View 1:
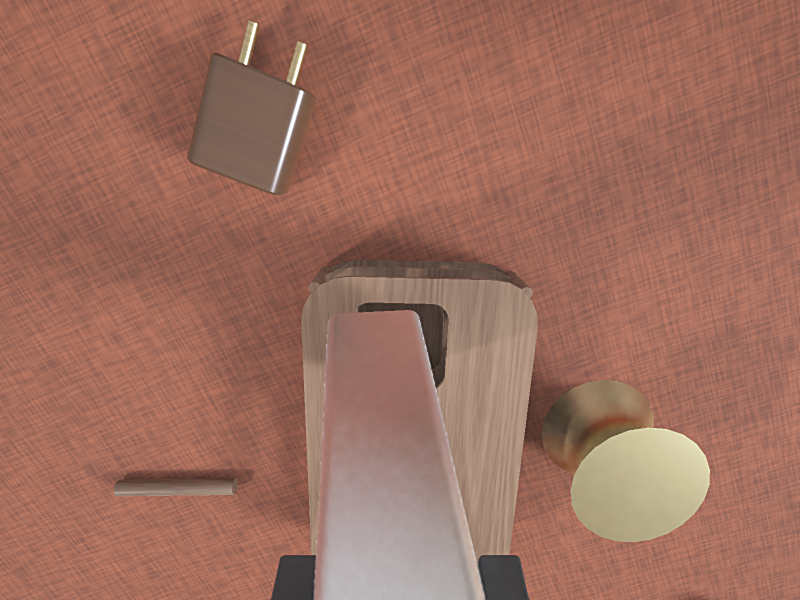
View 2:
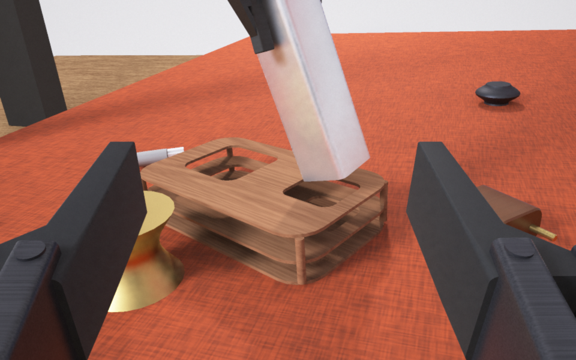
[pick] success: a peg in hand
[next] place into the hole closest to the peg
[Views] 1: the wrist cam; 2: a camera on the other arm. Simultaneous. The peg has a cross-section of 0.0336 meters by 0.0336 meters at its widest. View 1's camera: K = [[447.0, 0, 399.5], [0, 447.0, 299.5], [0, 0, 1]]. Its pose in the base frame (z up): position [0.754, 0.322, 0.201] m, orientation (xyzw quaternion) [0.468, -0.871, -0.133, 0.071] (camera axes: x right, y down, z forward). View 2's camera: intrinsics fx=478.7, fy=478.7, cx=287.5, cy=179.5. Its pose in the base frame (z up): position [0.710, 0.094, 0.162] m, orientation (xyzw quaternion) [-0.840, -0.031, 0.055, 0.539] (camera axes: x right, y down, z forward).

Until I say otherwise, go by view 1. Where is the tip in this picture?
(374, 347)

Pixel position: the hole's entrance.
(400, 347)

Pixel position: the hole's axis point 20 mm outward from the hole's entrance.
(400, 369)

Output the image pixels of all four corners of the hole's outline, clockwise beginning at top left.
(353, 302), (449, 304), (444, 390), (353, 388)

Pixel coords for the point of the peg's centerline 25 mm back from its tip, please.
(378, 395)

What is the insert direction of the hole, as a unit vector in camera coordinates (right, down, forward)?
[0.00, -0.30, 0.95]

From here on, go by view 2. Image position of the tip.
(336, 168)

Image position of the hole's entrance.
(321, 189)

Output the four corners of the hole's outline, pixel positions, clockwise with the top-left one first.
(278, 192), (316, 171), (364, 185), (327, 209)

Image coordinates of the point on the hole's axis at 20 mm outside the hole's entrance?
(320, 159)

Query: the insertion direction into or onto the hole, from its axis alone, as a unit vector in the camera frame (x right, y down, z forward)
[0.06, 0.91, 0.41]

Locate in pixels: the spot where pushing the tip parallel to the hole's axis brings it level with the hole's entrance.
(337, 185)

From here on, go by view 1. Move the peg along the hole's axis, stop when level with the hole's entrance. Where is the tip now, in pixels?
(376, 336)

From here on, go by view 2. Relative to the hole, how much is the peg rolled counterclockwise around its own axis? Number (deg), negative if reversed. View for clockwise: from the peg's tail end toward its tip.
1

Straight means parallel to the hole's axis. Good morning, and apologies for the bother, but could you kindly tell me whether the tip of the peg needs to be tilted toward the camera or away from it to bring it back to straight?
Away

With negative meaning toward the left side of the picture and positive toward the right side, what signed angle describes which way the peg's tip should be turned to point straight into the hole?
-17°

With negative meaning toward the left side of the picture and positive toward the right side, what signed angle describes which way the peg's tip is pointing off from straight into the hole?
+17°

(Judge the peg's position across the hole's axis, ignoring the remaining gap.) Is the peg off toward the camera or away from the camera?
away from the camera

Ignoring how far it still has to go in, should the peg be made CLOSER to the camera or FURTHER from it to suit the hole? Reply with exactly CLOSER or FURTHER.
CLOSER
